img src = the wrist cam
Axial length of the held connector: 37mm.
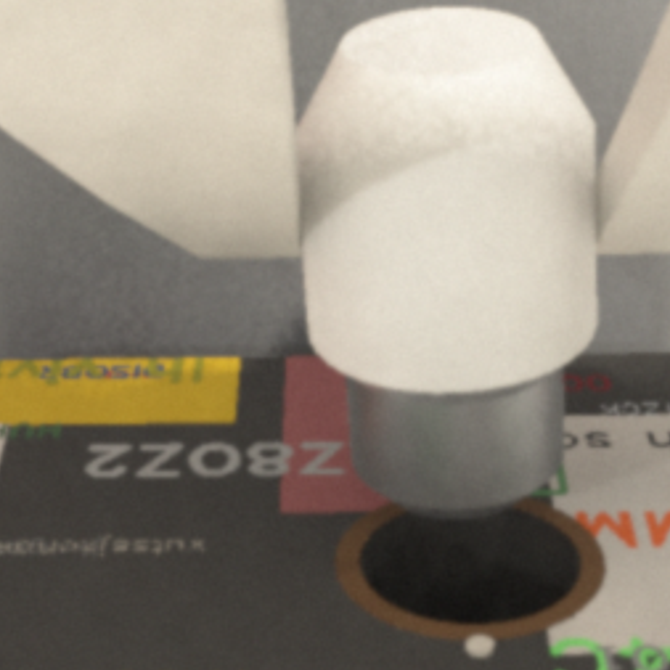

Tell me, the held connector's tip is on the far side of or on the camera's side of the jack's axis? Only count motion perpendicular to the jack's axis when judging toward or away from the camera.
Far side
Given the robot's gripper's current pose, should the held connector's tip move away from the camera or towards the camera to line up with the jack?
Towards
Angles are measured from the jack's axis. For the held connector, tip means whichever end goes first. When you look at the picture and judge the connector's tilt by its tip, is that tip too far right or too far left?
The tip is too far right.
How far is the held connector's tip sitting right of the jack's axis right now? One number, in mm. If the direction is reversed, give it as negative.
-1.0
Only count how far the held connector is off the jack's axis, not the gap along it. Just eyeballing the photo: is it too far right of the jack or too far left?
It's too far left.
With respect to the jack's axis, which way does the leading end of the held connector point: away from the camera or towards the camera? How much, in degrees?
1 degree away
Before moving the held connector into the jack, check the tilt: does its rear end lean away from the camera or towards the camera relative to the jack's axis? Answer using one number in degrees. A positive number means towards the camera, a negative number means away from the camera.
+1
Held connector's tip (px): [458, 478]
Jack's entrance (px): [470, 560]
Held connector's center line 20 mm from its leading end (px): [449, 250]
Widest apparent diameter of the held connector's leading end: 147 px
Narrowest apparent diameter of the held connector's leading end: 78 px
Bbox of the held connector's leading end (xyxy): [385, 440, 533, 519]
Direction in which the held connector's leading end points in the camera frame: [0.05, 0.91, 0.42]
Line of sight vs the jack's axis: 57 degrees
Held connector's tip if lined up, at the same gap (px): [471, 514]
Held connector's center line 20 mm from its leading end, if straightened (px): [462, 248]
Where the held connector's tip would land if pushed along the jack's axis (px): [458, 523]
